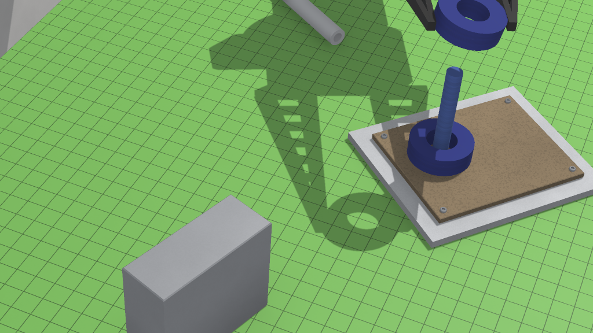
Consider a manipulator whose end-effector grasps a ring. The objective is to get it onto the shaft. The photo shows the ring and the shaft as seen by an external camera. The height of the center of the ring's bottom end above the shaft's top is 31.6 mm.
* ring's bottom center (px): (465, 27)
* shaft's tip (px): (454, 71)
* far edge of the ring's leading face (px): (469, 7)
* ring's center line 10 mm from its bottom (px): (471, 13)
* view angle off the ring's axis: 55°
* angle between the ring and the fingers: 94°
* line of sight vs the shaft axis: 53°
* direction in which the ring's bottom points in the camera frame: [-0.22, 0.68, 0.70]
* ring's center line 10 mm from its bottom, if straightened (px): (468, 13)
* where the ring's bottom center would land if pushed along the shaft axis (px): (457, 71)

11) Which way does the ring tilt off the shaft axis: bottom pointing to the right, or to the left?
left

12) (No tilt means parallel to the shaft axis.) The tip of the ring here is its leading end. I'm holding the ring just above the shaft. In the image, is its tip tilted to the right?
No

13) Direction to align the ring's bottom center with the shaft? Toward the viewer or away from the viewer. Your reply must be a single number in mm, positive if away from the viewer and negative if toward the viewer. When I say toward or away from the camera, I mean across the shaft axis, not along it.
0

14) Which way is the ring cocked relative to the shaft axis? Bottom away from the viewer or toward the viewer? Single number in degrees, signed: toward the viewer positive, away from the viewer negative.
-1

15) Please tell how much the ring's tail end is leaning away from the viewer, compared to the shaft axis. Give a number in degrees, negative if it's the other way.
-1
